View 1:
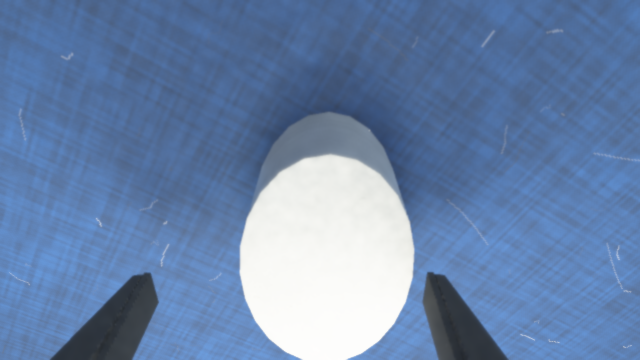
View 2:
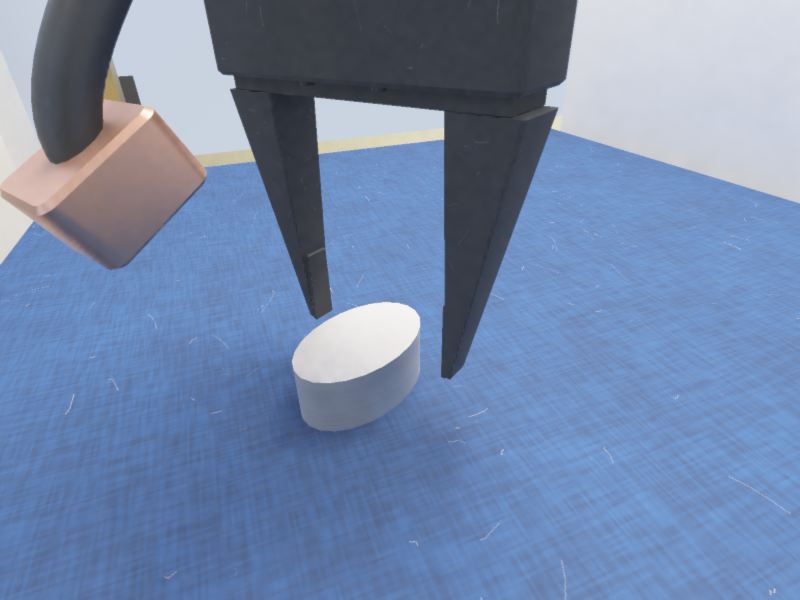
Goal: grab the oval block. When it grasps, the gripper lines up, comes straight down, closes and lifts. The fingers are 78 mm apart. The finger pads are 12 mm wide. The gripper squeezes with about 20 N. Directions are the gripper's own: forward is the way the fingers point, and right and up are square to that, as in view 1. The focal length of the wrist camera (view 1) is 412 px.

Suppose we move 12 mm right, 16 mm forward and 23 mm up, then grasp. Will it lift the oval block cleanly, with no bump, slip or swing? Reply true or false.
true

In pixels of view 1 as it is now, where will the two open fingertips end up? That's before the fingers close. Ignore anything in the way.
(197, 192) and (461, 191)

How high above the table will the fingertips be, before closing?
15 mm

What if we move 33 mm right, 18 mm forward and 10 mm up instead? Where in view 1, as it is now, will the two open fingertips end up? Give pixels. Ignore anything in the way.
(272, 222) and (521, 222)

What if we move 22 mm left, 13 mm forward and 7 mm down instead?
(105, 273) and (344, 273)

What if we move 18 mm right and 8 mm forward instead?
(222, 268) and (476, 267)

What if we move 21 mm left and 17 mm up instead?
(67, 239) and (354, 239)
